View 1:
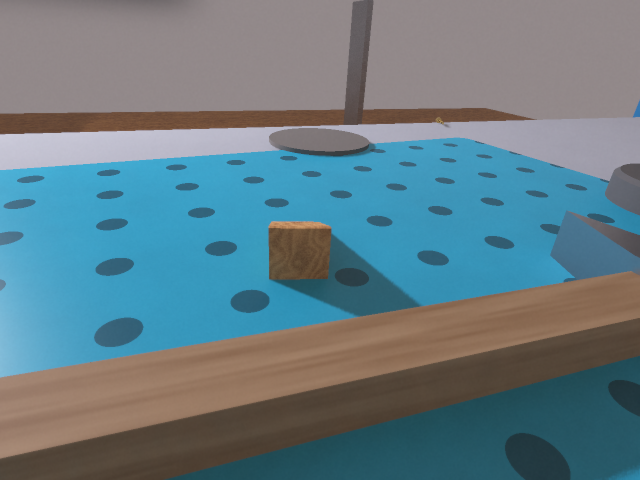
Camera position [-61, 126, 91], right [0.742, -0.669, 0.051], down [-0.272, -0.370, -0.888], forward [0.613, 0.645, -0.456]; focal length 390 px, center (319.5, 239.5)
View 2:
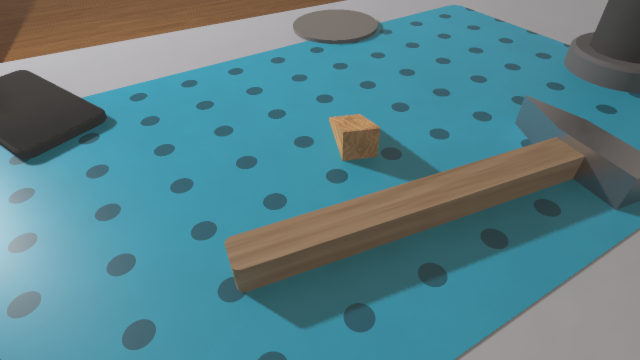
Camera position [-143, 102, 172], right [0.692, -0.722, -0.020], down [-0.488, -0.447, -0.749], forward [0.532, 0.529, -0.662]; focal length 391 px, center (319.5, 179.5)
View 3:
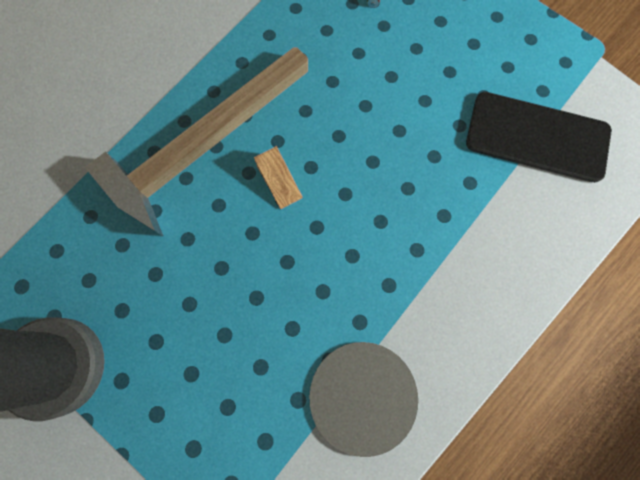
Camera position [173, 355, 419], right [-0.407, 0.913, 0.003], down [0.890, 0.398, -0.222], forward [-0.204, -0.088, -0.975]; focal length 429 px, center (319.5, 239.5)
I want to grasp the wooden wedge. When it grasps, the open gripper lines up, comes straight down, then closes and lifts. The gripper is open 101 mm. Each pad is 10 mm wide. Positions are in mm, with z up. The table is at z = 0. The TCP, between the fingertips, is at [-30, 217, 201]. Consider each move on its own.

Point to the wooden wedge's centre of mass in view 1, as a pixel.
[297, 240]

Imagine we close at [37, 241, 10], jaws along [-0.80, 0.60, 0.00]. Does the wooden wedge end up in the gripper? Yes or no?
Yes

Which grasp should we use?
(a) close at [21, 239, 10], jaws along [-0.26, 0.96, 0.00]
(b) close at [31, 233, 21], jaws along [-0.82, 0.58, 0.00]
(b)

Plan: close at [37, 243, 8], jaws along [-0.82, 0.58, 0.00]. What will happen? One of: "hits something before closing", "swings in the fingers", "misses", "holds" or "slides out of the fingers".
holds
